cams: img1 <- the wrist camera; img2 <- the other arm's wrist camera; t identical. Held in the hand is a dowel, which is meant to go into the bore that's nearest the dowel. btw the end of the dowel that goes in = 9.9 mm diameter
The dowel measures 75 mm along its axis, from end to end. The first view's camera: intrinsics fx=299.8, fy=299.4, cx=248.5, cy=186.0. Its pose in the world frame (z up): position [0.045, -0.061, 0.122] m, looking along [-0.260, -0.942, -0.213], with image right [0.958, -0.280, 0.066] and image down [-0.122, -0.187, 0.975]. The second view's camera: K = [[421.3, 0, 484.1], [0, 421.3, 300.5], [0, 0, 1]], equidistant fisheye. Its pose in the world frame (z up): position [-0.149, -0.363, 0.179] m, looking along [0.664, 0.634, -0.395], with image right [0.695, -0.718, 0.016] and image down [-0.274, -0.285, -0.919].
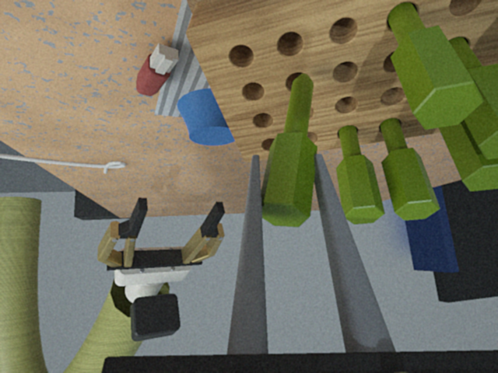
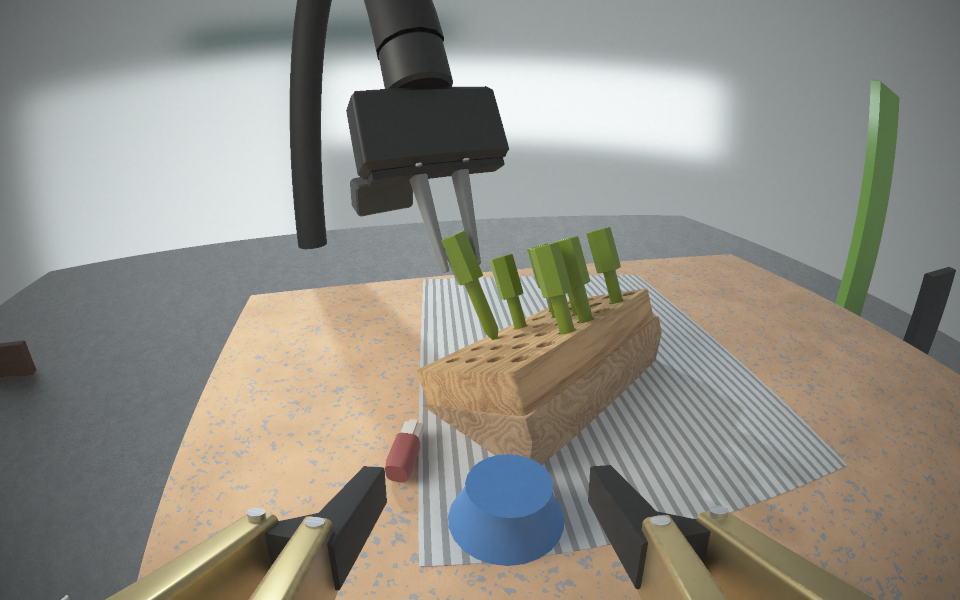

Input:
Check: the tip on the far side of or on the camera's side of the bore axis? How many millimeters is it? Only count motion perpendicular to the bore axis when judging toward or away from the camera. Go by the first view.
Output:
Camera's side, 6 mm
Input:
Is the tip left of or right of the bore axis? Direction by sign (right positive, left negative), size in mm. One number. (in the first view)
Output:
3
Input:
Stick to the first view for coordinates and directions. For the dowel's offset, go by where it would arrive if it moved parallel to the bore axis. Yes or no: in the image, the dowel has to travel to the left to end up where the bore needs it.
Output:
Yes
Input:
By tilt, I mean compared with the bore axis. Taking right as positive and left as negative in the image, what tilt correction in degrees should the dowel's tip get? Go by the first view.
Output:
-9°
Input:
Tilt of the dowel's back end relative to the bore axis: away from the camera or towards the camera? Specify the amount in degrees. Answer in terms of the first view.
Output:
Away, 1°
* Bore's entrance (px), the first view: (297,83)
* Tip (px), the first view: (304,77)
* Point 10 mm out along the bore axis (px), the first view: (298,95)
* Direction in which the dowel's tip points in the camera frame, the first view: [0.20, -0.83, 0.53]
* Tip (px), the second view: (494,338)
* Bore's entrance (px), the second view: (498,346)
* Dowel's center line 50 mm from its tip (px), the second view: (466,271)
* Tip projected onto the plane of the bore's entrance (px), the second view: (496,345)
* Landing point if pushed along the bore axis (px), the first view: (303,71)
